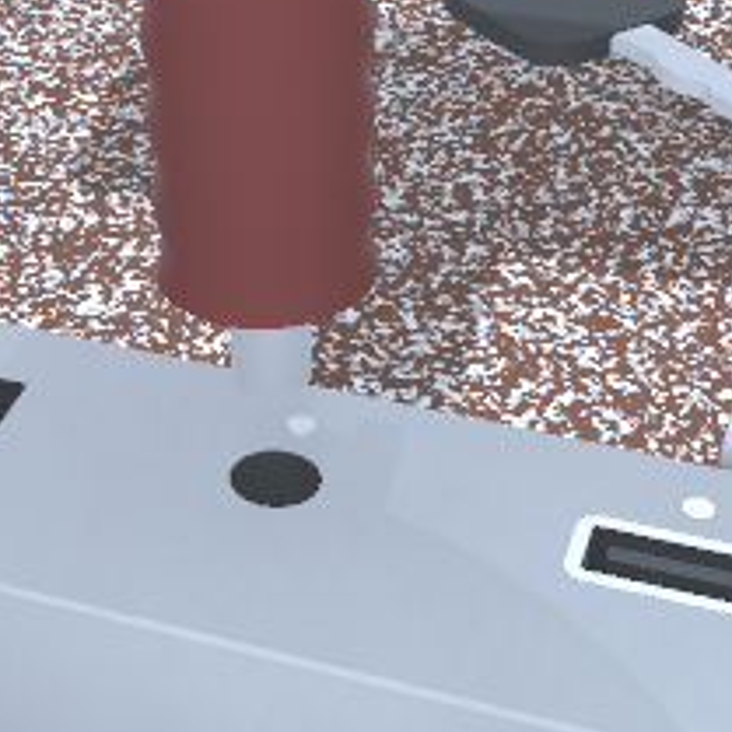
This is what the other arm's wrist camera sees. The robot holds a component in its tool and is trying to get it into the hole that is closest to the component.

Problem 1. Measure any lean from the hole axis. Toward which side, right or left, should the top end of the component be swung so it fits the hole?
right

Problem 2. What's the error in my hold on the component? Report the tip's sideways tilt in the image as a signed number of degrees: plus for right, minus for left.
3°
